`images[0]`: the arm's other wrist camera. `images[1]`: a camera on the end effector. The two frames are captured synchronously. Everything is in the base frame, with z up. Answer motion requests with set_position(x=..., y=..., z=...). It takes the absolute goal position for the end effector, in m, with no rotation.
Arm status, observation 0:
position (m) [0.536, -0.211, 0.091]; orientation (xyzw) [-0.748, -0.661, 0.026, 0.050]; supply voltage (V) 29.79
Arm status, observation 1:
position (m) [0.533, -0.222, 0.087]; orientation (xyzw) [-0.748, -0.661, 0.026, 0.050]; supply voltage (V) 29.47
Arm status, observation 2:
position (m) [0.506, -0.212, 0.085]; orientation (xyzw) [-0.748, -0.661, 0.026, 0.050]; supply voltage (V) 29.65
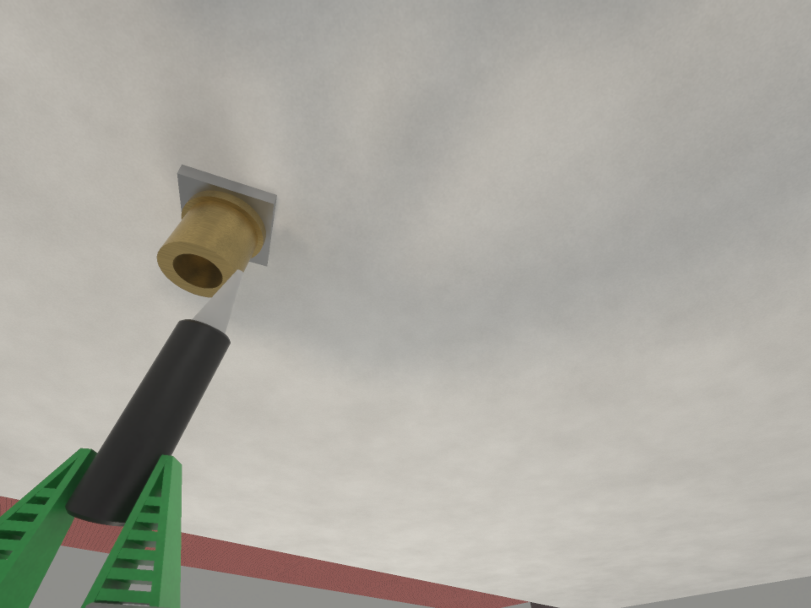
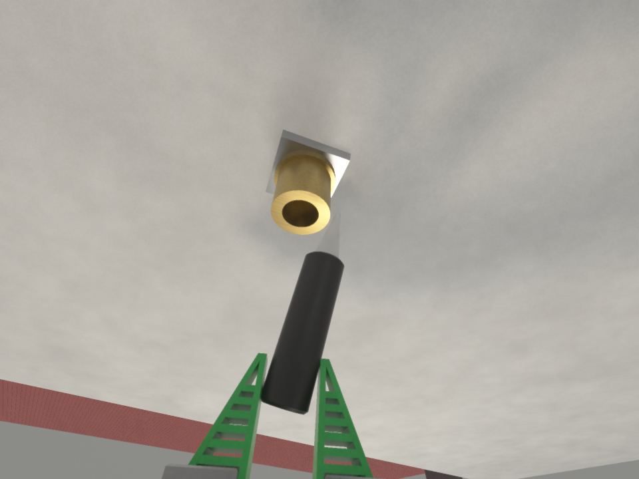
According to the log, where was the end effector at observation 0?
[0.536, -0.211, 0.091]
